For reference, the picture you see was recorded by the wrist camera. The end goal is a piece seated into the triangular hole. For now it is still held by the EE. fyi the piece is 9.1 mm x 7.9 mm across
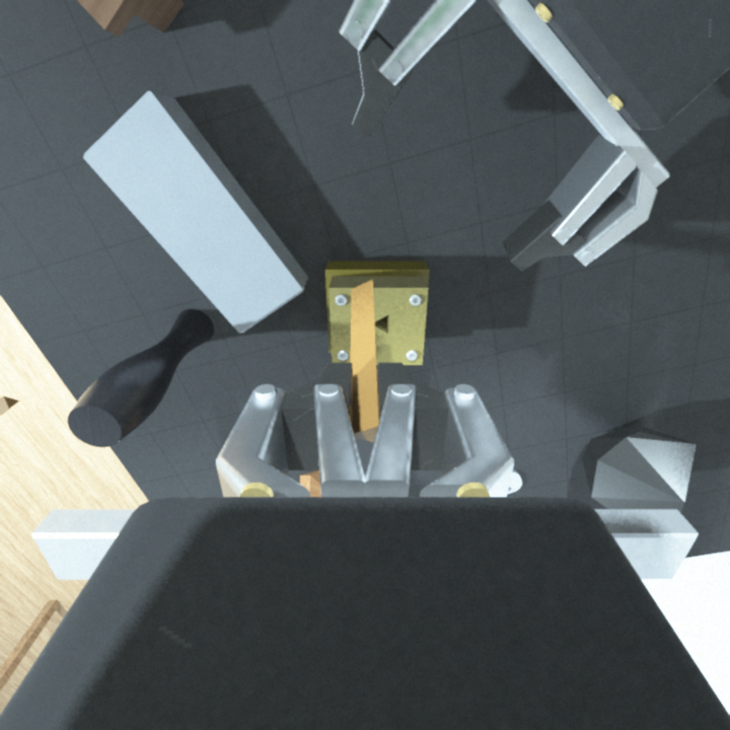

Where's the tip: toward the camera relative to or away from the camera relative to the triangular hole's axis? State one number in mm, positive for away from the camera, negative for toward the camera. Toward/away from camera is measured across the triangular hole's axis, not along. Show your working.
Tip at (365, 289), triangular hole at (382, 324)
Gap along the axis ≈ 29.6 mm
Pushed straight in, it lands at (365, 269)
Its miss has a component of 55.8 px toward the camera
Scale that way ≈ 2.1 px/mm
Offset = 55.8 / 2.1 = 26.6 mm
Answer: -26.6

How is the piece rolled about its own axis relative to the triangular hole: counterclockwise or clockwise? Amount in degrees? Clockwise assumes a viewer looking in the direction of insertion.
0°

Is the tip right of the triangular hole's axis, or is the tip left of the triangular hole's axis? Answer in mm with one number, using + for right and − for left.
-6.2

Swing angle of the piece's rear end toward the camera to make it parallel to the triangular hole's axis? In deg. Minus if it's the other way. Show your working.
If it were straight, the piece would be seen about 17° from end-on
It's seen about 38° from end-on
Its rear end leans 38 - 17 = 21° away from the camera, so its tip points toward the camera
Answer: +21

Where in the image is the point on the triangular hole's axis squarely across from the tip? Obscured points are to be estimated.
(385, 351)
